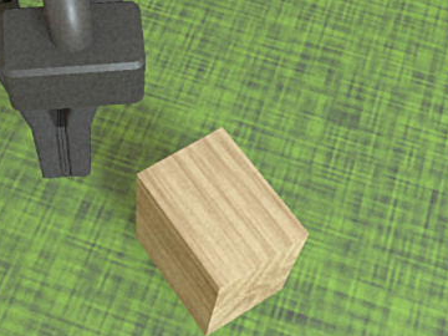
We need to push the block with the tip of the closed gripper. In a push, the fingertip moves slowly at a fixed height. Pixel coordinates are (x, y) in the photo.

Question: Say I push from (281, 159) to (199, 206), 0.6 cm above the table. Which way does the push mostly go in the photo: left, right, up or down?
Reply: left

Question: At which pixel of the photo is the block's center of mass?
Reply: (213, 235)

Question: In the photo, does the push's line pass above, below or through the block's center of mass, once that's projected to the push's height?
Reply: Above it

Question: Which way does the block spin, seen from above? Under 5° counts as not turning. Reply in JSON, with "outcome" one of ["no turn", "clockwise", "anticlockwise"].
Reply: {"outcome": "anticlockwise"}
